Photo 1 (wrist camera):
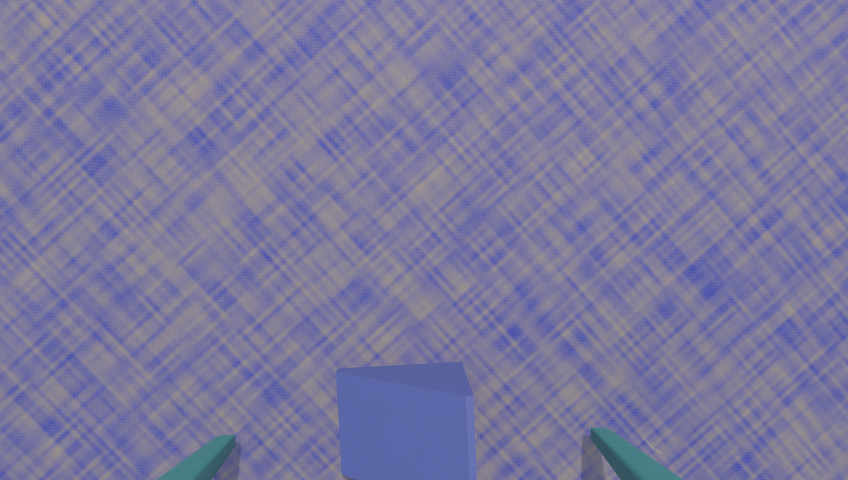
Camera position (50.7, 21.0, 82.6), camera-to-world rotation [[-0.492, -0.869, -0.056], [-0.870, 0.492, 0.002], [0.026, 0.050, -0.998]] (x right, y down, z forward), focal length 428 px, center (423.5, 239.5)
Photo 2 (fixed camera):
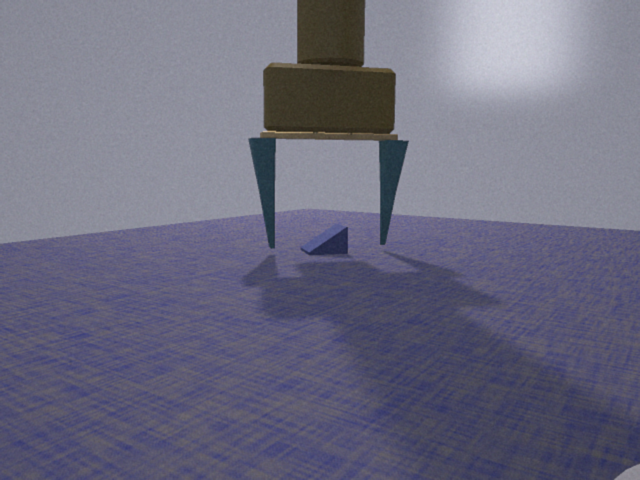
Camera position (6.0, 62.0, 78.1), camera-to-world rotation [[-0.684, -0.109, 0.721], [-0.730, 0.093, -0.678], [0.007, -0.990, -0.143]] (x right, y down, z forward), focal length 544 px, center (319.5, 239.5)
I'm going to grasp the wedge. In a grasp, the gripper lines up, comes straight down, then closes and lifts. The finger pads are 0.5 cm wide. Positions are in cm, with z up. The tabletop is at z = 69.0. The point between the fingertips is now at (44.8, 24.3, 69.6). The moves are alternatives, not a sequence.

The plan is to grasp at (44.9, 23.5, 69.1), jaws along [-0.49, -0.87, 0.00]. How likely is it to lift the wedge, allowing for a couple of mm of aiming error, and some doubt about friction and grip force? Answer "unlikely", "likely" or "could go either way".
could go either way

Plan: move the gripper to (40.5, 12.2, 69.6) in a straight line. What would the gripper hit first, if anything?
The wedge
